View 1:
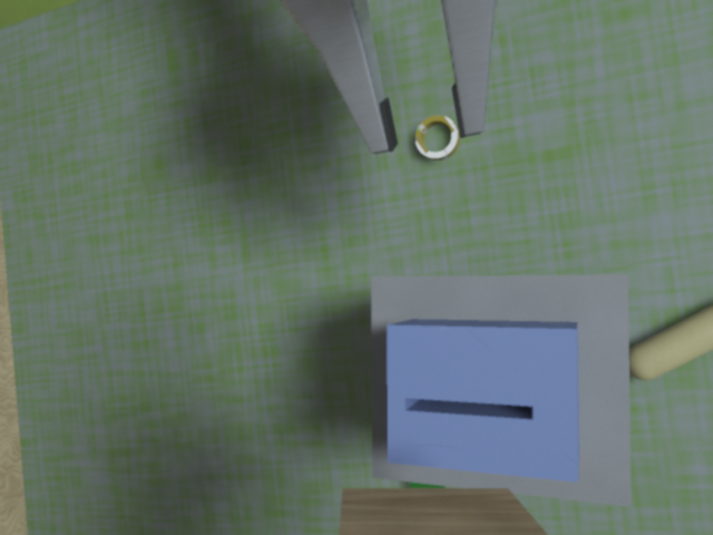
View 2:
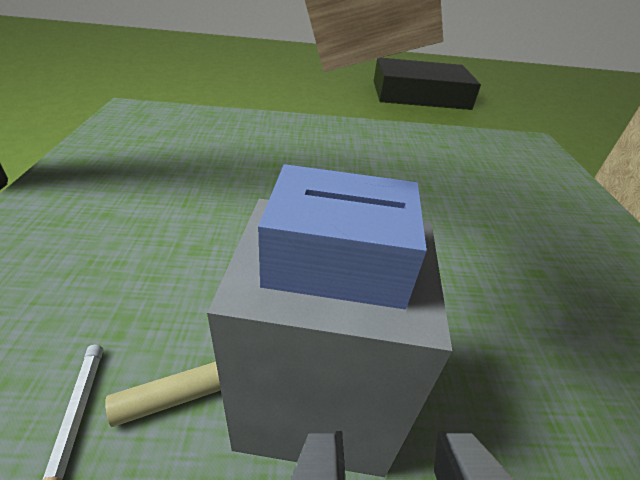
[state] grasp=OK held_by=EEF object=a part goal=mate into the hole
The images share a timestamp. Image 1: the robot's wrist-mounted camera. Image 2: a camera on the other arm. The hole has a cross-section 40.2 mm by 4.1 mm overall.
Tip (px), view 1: [425, 495]
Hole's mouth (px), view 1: [466, 408]
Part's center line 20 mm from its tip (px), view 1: [436, 523]
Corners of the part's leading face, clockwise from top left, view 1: [342, 488], [508, 488], [508, 502], [342, 502]
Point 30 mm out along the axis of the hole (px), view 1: [446, 430]
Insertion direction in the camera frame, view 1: [0.34, 0.01, 0.94]
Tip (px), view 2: [381, 56]
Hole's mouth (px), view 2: [355, 198]
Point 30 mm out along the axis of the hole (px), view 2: [367, 127]
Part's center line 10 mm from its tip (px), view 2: [375, 23]
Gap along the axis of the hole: 50 mm
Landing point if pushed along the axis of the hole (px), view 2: [359, 185]
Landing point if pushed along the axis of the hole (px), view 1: [463, 442]
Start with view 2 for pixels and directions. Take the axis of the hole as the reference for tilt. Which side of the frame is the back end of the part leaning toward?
Left
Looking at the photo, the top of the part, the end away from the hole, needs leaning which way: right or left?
right
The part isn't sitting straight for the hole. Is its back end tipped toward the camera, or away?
Toward
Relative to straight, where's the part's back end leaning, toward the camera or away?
It's leaning toward the camera.
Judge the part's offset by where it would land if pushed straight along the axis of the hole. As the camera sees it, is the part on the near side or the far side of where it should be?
the far side
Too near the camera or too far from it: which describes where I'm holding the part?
Too far from it.
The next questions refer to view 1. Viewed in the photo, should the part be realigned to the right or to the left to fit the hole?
Right
